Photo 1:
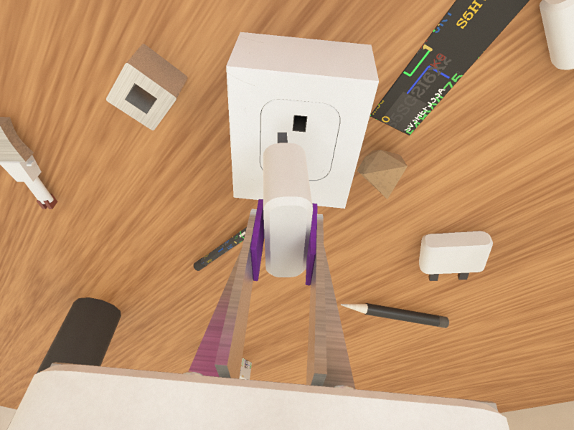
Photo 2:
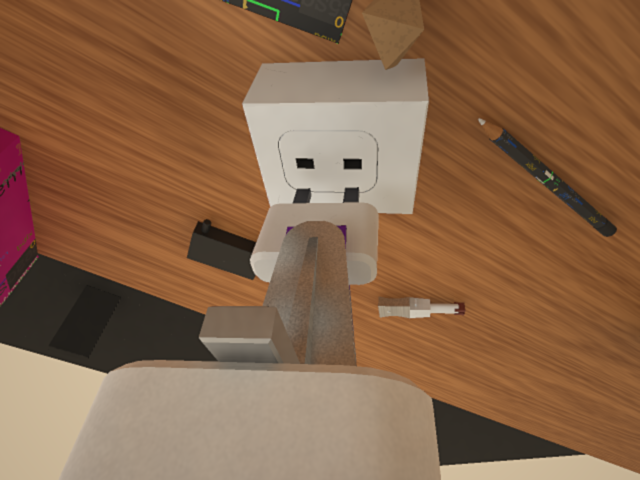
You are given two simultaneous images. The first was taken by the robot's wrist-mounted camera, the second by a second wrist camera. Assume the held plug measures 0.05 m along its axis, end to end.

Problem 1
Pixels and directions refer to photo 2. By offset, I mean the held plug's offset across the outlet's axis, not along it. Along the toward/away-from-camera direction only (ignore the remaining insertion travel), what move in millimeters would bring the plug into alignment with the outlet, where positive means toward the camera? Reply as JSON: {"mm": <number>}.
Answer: {"mm": 6.3}
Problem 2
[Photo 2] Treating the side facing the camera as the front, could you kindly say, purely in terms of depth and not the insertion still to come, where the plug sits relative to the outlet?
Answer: Behind it
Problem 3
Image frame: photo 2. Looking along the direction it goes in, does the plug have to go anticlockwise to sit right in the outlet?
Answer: No
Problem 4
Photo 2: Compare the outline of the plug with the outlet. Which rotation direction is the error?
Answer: Counterclockwise
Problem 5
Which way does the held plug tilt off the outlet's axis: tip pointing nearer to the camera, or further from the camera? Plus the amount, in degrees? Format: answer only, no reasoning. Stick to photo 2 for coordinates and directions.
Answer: 7 deg further
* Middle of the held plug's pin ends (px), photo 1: (281, 157)
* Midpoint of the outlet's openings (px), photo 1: (297, 143)
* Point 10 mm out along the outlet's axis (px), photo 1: (296, 157)
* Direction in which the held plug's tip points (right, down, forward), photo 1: [-0.05, -0.74, 0.67]
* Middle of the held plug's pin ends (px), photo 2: (328, 190)
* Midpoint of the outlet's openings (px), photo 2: (328, 163)
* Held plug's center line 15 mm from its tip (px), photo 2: (323, 211)
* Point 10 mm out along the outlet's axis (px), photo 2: (325, 178)
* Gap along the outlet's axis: 11.0 mm
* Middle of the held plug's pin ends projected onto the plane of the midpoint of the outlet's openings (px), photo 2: (330, 175)
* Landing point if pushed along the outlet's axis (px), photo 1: (283, 143)
